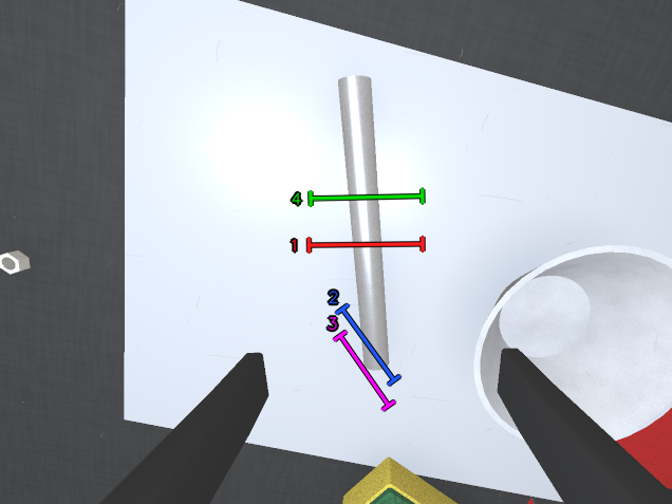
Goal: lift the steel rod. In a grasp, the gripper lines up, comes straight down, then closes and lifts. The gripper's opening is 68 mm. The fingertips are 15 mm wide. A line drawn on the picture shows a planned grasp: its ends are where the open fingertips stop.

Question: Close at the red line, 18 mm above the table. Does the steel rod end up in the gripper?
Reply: No
